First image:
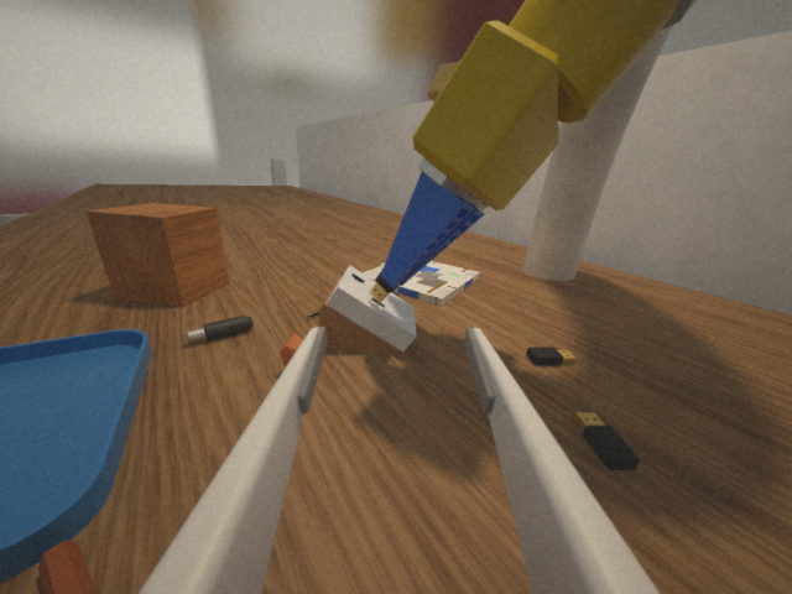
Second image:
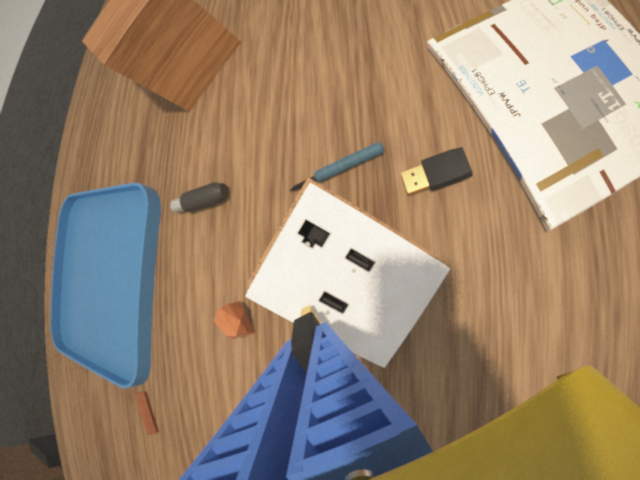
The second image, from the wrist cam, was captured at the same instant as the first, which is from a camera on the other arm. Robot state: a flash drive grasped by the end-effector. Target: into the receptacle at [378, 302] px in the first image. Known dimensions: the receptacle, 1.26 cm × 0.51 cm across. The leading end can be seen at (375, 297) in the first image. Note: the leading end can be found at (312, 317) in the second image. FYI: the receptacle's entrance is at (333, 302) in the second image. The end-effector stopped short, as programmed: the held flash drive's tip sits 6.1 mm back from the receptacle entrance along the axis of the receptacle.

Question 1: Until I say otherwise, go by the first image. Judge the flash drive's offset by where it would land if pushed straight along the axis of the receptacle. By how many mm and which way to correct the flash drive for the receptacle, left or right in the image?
4.3 mm right

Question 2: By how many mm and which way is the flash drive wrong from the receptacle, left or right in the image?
4.3 mm left

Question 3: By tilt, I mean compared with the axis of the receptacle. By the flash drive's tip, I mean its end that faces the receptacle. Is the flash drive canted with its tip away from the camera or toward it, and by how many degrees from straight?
Tip away from the camera, 5°

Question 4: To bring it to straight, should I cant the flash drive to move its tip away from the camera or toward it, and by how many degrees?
Tip toward the camera, 5°

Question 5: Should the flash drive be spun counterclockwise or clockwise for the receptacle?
Counterclockwise

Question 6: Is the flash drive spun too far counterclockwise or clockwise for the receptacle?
Clockwise

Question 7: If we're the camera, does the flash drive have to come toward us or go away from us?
away from us

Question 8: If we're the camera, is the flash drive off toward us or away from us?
toward us
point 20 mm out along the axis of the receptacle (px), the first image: (391, 284)
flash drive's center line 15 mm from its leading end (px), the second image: (312, 334)
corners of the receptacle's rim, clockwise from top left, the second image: (324, 291), (348, 304), (342, 313), (318, 300)
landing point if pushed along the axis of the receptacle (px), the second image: (312, 312)
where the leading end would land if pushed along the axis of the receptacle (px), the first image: (371, 303)

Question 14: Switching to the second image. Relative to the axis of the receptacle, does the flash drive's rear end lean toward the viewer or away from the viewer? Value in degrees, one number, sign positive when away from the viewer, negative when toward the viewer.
+4

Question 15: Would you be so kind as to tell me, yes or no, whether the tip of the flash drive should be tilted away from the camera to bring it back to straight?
Yes
